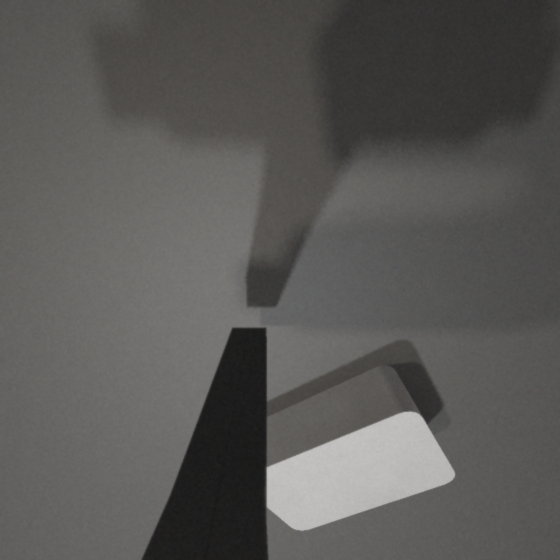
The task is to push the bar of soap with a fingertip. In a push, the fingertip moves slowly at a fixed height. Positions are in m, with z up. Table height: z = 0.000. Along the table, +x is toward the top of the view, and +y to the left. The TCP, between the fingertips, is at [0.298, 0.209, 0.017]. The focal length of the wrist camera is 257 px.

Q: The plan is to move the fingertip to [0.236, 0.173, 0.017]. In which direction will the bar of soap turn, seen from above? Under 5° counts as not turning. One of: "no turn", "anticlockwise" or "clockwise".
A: no turn
